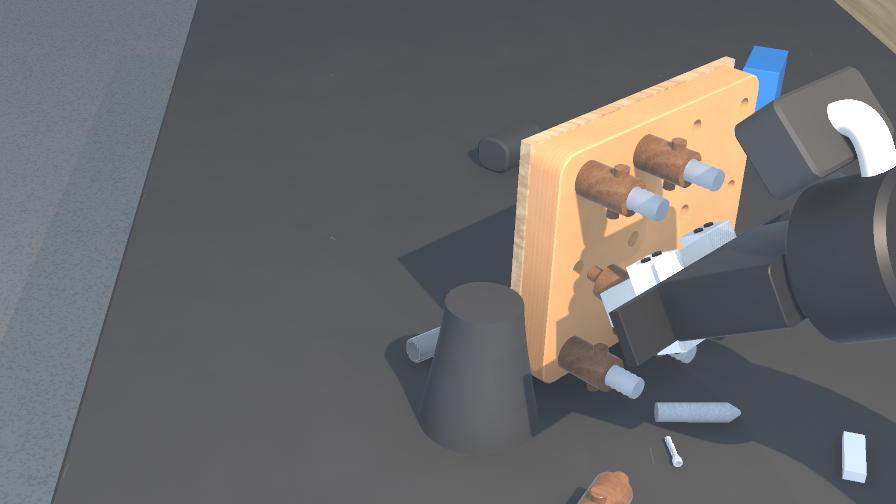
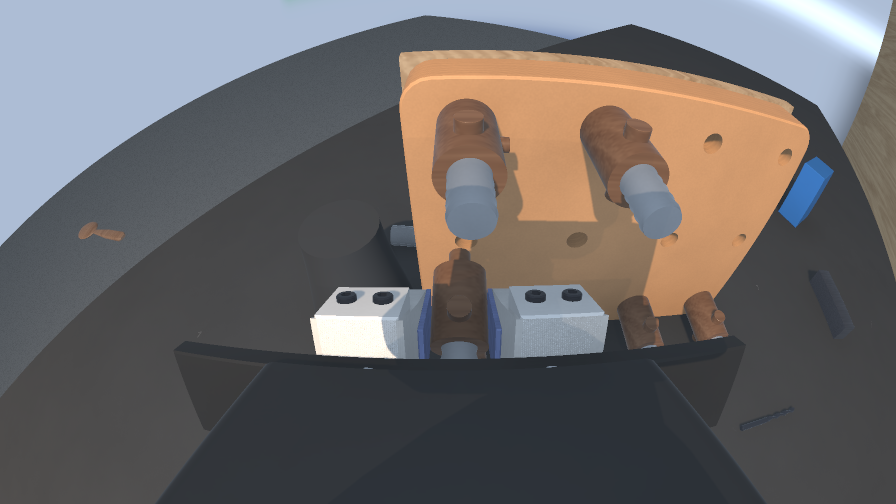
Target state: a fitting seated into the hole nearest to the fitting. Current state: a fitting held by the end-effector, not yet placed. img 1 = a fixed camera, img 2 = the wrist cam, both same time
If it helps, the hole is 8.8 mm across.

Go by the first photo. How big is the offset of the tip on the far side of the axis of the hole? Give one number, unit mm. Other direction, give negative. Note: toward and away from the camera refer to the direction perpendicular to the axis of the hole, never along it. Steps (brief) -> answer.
The first photo: tip at (591, 272), hole at (577, 268)
The second photo: tip at (459, 254), hole at (466, 240)
Let g be the gap along the axis, d the offset away from the first photo's camera, and s the offset downward in the first photo
s ≈ -1.4 mm
In the first photo it looks 6.7 mm out along the axis: 0.86 g + 0.51 d = 6.7
In the second photo it looks -2.5 mm across the axis (right is positive): 0.8 d - 0.6 s = -2.5
Solving: g = 10.3 mm, d = -4.2 mm
So: -4.2

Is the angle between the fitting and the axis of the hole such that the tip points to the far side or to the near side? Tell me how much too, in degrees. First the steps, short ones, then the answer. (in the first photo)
If it were straight, the fitting would be seen about 60° from end-on
It's seen about 63° from end-on
Its rear end leans 63 - 60 = 3° to the far side, so its tip points to the near side
So: Near side, 3°

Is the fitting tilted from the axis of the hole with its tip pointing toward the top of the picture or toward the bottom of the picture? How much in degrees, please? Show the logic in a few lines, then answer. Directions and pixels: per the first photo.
Tip at (591, 272)
10 mm back along its center line: (607, 282)
If it were straight, that would be at (608, 280)
The difference has a component of 2.1 px toward the bottom of the picture
At about 2.11 px/mm, that's 2.1 / 2.11 = 1.0 mm
Its rear end leans asin(1.0 / 10) = 6° that way, so its tip points toward the top of the picture
So: Up, 6°
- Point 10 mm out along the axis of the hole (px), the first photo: (594, 276)
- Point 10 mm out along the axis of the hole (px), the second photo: (466, 260)
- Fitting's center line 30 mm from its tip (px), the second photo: (459, 331)
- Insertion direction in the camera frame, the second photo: [0.01, -0.73, 0.68]
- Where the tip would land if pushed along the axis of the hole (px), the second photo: (459, 234)
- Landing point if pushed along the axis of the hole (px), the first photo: (575, 264)
